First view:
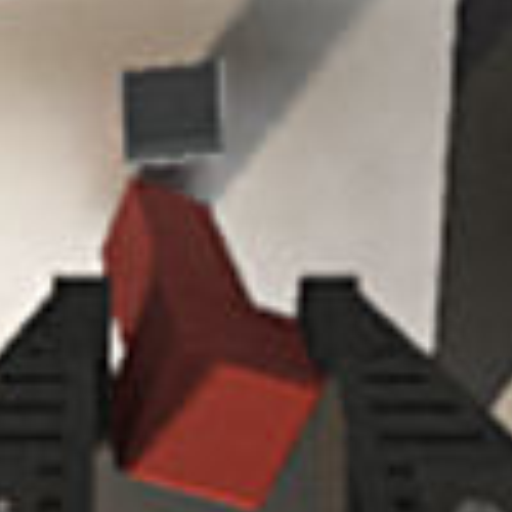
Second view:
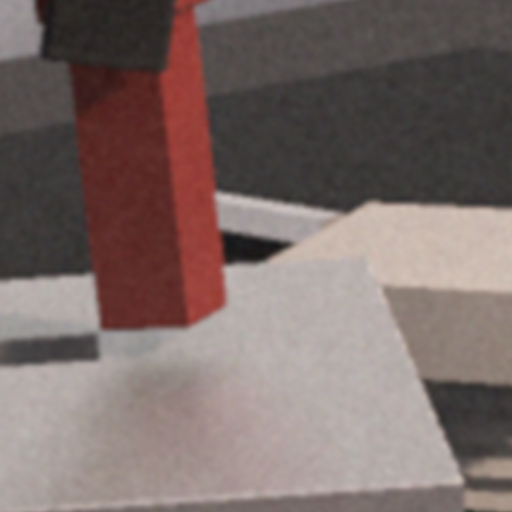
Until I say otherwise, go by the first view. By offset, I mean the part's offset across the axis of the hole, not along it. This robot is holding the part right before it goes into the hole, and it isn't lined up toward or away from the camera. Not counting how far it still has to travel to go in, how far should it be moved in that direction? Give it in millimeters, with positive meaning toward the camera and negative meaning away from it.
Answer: +15 mm
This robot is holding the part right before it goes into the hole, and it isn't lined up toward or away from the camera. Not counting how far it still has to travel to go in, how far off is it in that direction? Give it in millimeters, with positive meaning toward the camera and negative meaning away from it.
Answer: -15 mm
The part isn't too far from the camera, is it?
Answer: Yes, it is.
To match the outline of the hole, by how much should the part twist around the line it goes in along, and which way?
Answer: Anticlockwise, 27°.
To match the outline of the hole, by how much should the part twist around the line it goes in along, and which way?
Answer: Anticlockwise, 27°.
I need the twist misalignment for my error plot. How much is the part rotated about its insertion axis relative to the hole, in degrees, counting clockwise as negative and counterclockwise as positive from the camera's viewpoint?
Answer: -27°
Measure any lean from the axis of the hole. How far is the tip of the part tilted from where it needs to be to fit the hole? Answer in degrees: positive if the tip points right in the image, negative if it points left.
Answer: -4°
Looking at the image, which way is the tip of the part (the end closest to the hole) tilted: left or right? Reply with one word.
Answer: left
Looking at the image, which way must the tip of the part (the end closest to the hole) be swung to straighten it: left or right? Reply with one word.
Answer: right
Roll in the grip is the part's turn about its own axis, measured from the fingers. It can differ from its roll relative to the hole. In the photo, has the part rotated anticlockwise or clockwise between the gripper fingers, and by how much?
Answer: It has rotated 22° clockwise between the fingers.
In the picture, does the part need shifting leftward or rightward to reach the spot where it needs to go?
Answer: It needs shifting rightward.
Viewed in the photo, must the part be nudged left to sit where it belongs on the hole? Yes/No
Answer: No
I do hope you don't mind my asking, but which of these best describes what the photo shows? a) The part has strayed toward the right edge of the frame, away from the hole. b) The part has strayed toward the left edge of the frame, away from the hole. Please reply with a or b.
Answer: b
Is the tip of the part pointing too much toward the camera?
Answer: No
